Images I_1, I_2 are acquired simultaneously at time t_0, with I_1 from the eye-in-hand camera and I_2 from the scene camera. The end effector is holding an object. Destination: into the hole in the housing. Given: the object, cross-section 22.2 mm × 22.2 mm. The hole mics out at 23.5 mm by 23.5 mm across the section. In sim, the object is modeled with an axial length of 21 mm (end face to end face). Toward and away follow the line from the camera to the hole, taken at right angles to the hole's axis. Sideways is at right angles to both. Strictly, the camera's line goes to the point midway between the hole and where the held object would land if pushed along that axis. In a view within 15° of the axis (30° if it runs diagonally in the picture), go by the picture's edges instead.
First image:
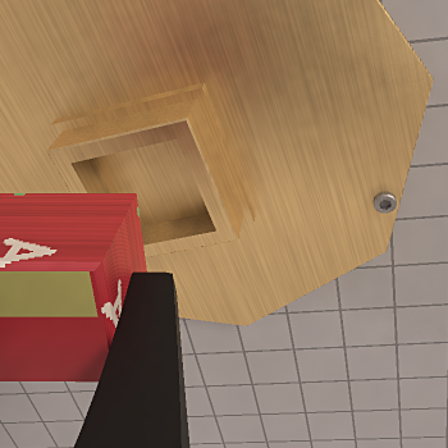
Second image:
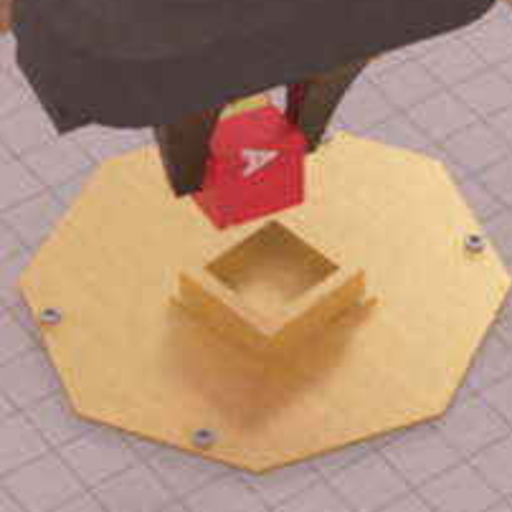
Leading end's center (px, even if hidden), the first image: (81, 246)
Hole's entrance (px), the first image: (145, 198)
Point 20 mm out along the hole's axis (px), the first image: (116, 260)
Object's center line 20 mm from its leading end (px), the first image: (36, 324)
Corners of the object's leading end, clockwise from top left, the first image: (10, 195), (132, 195), (146, 293), (35, 292)
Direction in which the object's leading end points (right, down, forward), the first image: [0.00, -0.46, 0.89]
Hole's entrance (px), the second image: (271, 267)
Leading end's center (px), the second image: (240, 194)
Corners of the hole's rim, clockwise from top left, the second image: (200, 267), (273, 218), (342, 267), (269, 319)
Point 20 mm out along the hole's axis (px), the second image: (268, 207)
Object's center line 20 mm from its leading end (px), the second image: (237, 124)
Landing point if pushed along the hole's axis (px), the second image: (244, 261)
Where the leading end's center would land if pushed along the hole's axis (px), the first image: (120, 178)

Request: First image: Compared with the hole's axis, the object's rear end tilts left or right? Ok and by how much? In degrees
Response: 0 deg

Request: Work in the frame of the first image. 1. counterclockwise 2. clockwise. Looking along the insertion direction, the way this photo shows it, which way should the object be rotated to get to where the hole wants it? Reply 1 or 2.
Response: 1

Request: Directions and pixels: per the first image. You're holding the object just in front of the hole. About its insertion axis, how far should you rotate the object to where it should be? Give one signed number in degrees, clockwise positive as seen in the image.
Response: -16°

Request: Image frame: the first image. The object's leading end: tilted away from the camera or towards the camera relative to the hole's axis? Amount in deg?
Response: Away, 6 deg

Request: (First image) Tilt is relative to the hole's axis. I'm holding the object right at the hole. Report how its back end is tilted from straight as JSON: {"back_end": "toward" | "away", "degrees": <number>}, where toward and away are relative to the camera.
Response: {"back_end": "toward", "degrees": 6}

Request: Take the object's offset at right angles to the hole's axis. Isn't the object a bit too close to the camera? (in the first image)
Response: Yes

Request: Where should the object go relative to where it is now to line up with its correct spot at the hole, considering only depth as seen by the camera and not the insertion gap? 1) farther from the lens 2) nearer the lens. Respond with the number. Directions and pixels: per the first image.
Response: 1

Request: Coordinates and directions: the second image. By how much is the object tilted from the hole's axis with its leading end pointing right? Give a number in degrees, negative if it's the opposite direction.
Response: -1

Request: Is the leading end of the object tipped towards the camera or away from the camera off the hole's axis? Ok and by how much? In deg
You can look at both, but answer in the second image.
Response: Towards, 6 deg

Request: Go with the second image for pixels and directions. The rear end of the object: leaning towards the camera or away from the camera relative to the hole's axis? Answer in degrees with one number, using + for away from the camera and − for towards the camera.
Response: +6
